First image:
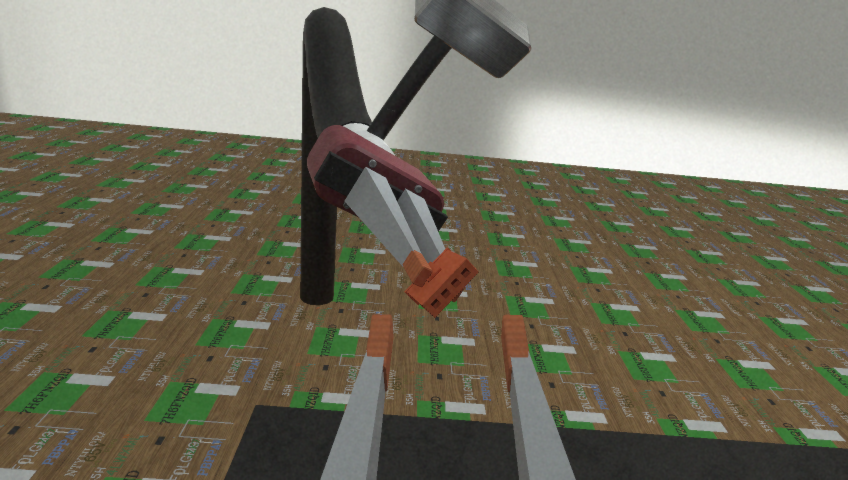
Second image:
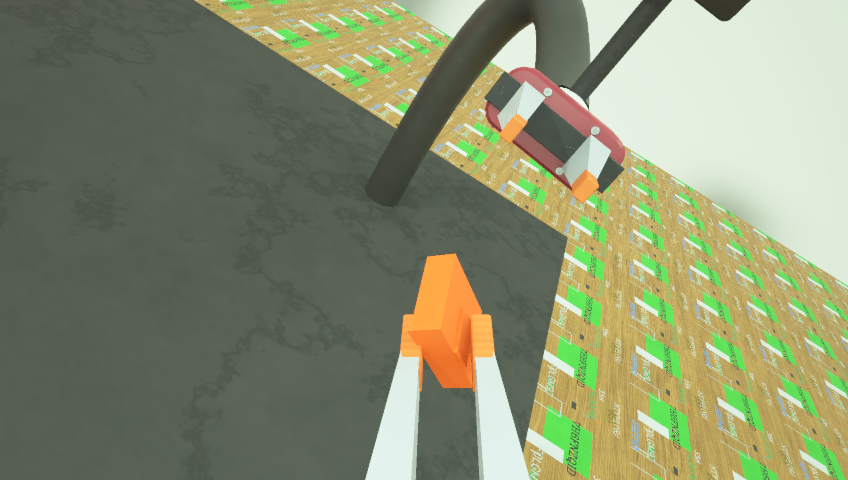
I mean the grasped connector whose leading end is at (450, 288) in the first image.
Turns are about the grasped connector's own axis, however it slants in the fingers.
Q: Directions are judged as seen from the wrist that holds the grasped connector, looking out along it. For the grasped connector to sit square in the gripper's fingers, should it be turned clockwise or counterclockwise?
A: clockwise

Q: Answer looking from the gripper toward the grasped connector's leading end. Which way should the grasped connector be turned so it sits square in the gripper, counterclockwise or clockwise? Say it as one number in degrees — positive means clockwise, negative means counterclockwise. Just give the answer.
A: 19

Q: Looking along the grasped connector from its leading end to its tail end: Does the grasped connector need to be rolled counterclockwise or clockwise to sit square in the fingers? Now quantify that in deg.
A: counterclockwise, 19 deg
